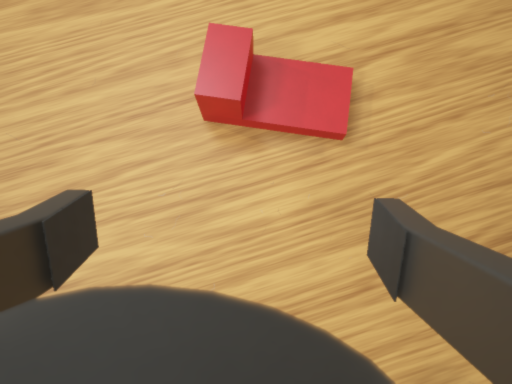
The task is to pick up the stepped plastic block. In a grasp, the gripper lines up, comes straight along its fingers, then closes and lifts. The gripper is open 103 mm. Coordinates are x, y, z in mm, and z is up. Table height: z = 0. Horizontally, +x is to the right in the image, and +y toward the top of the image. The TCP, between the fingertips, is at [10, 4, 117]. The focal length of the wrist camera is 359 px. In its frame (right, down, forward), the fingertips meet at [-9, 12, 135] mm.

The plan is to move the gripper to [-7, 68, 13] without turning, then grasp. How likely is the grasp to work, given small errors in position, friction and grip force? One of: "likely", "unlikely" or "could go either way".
unlikely

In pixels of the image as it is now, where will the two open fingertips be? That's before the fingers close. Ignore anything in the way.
[145, 149] and [292, 153]

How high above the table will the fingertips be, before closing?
13 mm
